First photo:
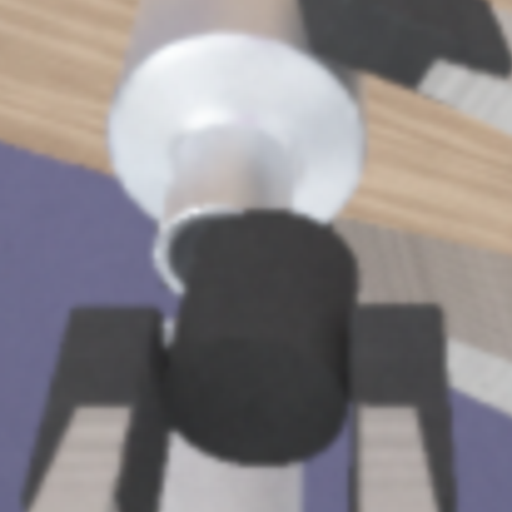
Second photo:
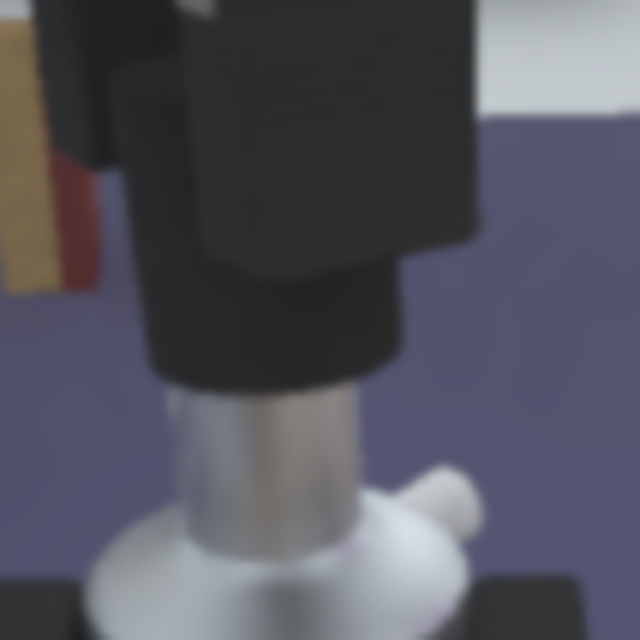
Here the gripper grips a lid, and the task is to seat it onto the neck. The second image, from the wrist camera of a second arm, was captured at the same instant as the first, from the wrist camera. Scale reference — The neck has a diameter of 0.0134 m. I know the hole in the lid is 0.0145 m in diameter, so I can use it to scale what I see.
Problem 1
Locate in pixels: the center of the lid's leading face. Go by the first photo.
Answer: [275, 272]

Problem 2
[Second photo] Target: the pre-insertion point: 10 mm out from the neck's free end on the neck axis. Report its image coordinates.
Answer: [246, 191]

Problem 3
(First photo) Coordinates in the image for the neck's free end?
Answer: [222, 260]

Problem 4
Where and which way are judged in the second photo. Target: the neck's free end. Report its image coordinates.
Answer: [257, 333]

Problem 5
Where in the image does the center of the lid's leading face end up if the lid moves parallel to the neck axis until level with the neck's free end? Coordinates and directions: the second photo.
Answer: [278, 361]

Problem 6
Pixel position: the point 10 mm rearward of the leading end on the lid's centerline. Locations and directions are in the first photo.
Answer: [264, 341]

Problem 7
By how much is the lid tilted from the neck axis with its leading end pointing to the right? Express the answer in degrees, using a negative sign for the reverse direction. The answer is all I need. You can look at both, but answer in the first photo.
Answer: 3

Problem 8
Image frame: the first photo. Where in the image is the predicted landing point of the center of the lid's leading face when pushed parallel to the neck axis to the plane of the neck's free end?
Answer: [276, 268]

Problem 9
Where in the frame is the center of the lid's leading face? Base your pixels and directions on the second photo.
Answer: [277, 352]

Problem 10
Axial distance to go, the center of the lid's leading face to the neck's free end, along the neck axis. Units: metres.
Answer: 0.0006 m

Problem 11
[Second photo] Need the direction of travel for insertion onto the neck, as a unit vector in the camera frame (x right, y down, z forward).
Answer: [0.02, 0.86, 0.51]

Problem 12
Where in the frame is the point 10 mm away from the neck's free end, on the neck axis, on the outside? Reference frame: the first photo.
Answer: [213, 329]

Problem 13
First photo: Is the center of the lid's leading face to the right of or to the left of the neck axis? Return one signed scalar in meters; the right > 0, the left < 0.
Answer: 0.0054

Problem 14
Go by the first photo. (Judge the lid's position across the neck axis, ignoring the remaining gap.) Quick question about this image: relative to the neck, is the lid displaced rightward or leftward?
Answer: It's displaced rightward.

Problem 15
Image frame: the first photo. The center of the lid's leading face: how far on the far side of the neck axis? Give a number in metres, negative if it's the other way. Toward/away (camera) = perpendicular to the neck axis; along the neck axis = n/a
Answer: 0.0003

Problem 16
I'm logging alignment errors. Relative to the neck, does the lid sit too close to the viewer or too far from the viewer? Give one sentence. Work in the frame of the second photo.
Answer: It sits too close to the viewer.
